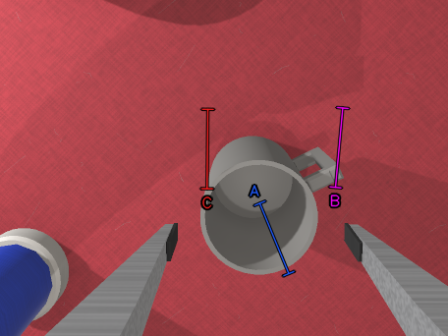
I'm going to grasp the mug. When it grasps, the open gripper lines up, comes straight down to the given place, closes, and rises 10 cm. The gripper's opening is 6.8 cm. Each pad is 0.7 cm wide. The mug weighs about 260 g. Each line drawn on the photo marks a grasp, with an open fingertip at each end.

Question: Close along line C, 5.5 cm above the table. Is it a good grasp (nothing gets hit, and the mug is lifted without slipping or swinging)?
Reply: No
